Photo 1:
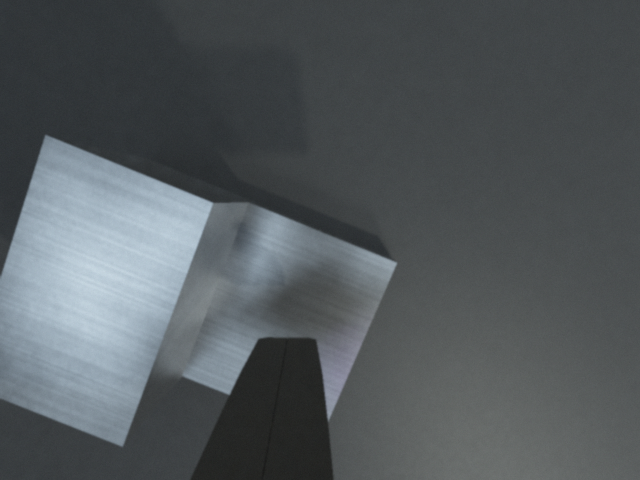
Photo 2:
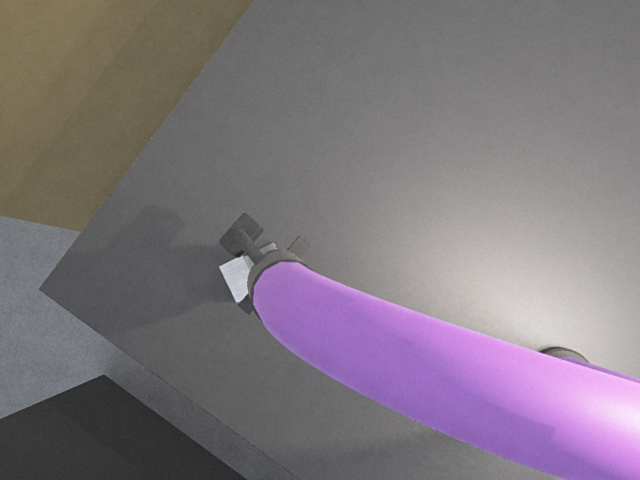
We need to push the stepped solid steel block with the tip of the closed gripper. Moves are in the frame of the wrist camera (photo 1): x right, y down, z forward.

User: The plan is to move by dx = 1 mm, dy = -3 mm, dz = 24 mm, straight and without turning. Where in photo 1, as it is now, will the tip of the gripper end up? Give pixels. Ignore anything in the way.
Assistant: [297, 313]

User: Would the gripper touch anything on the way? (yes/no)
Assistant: yes

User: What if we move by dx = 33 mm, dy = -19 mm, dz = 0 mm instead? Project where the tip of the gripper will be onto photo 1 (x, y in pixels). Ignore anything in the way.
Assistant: [423, 265]

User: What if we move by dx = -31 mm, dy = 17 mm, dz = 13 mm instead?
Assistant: [180, 391]

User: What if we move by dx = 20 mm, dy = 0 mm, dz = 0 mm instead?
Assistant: [369, 343]

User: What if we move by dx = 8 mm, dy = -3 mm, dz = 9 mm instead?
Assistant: [322, 324]
